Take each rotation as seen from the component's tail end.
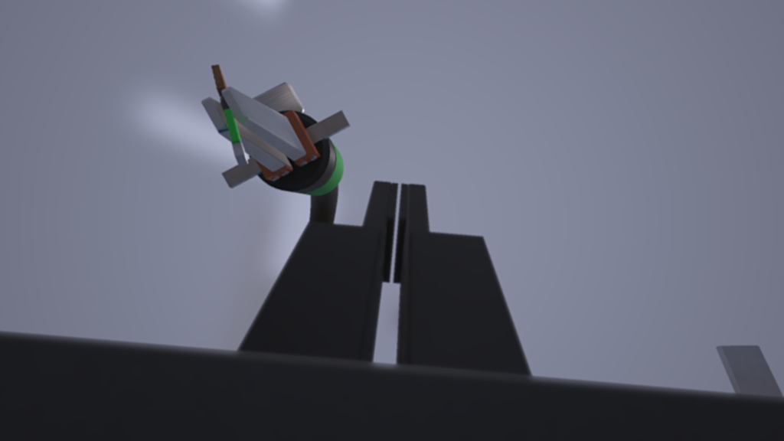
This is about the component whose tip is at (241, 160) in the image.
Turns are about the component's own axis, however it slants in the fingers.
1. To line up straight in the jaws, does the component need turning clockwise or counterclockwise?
Clockwise
